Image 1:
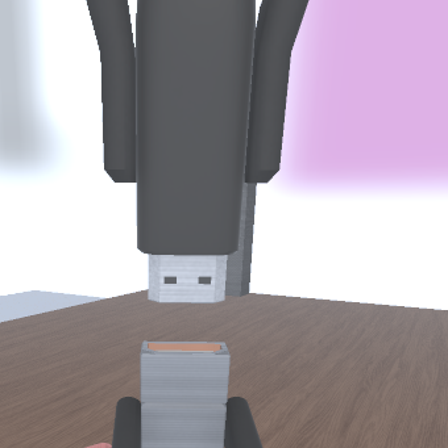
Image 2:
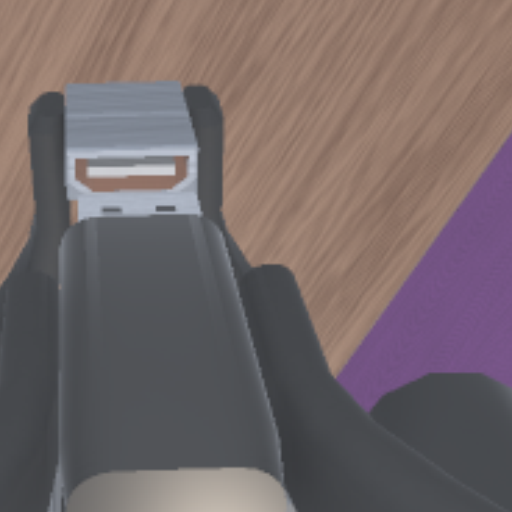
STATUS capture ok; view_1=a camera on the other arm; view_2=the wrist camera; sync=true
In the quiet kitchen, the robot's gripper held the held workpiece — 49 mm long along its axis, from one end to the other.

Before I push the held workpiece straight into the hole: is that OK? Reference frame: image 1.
Yes. It's lined up and straight, so push it straight in.
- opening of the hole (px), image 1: [184, 347]
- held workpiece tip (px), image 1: [186, 300]
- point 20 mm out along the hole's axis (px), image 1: [188, 242]
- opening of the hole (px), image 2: [131, 173]
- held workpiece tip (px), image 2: [136, 209]
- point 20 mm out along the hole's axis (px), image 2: [142, 254]
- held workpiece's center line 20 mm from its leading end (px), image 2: [148, 302]
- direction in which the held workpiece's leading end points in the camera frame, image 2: [-0.02, -0.45, 0.89]
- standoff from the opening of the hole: 9.5 mm
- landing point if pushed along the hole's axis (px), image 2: [131, 173]
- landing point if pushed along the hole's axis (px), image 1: [184, 347]
